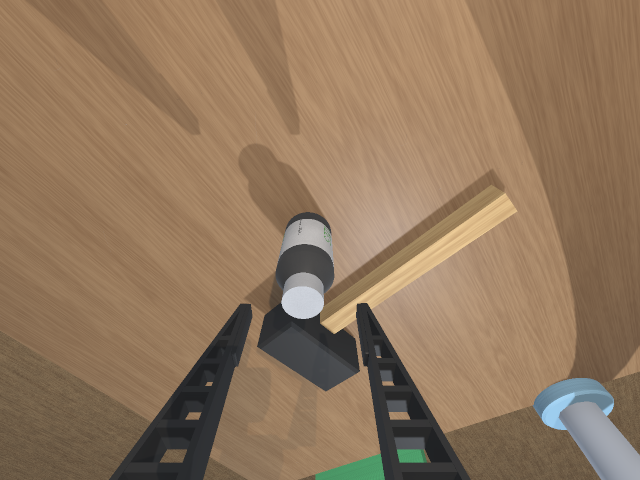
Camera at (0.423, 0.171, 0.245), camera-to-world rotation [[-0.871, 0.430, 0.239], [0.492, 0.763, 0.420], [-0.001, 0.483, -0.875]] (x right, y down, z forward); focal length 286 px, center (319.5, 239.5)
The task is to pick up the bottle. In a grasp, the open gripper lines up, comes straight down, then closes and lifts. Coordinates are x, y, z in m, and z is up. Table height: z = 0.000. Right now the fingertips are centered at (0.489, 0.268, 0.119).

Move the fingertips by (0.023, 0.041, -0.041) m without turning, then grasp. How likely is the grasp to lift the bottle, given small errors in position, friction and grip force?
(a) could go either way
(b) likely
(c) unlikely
c

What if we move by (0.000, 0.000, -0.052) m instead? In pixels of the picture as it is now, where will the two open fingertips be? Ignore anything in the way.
(266, 261) and (348, 261)
